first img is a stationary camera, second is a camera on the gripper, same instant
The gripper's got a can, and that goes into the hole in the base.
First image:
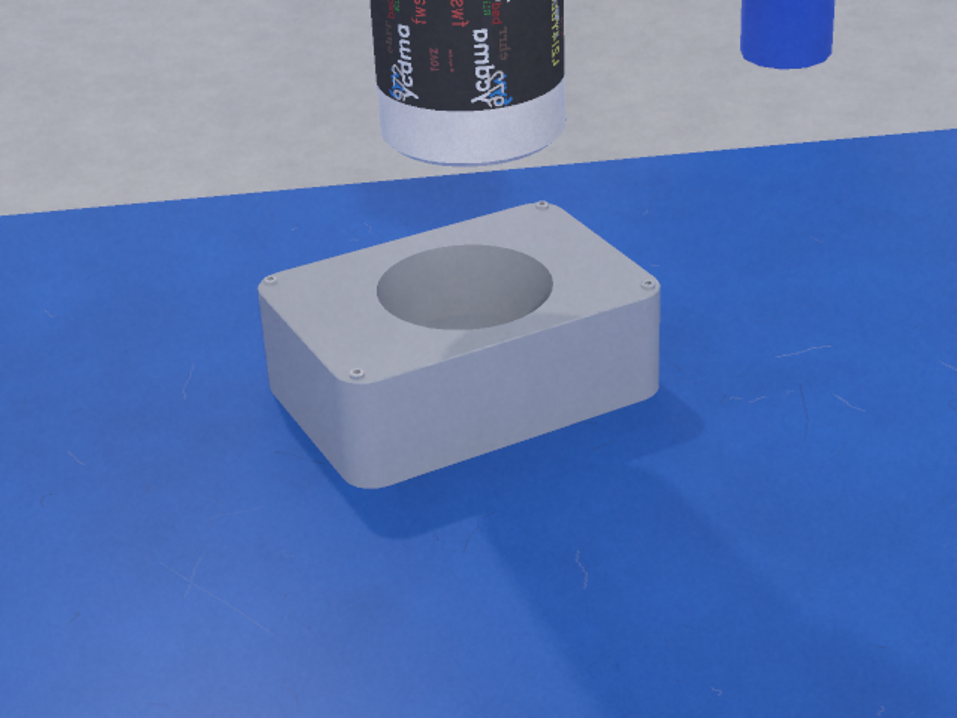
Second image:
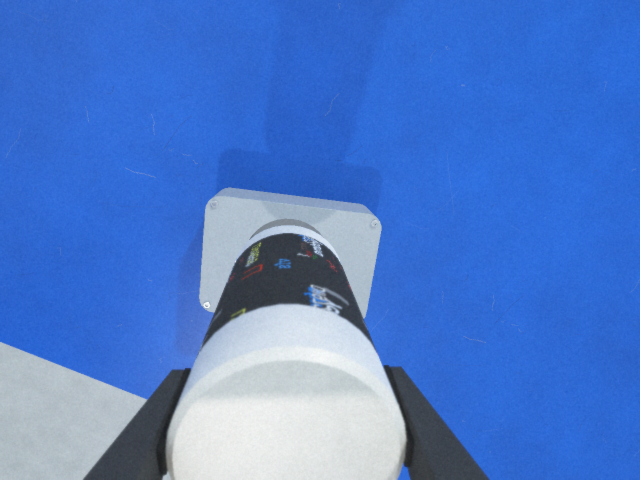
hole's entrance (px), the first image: x=464, y=285
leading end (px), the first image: x=473, y=130
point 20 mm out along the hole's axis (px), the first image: x=461, y=228
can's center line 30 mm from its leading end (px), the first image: x=468, y=33
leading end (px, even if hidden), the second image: x=288, y=277
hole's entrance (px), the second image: x=287, y=261
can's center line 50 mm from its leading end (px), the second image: x=288, y=322
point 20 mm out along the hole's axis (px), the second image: x=287, y=271
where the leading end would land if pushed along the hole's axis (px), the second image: x=288, y=246
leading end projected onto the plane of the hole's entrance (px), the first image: x=480, y=298

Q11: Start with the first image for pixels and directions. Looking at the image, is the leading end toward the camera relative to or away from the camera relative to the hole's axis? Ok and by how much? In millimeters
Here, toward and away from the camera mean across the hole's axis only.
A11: toward, 8.6 mm

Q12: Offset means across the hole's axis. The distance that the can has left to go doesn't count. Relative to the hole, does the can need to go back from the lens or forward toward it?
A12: Back from the lens, 8.6 mm.
